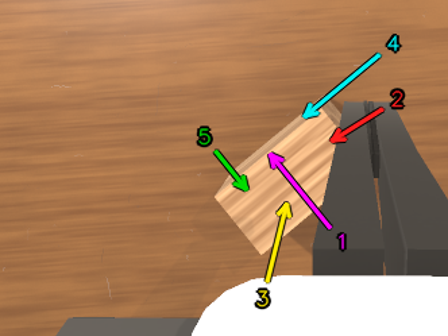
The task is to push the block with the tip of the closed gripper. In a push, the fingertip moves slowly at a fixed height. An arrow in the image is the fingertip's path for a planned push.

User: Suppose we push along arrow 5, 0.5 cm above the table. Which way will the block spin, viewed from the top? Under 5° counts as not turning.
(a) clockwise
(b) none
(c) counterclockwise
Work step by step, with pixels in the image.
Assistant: The push goes from (216, 151) to (245, 188).
In the image, it goes mostly down.
The center of mass is at (295, 168). Projected to the push's height, it's at (298, 160).
The push's line passes left of the center of mass.
Pushing down, left of the center of mass, turns it counterclockwise.
Answer: c
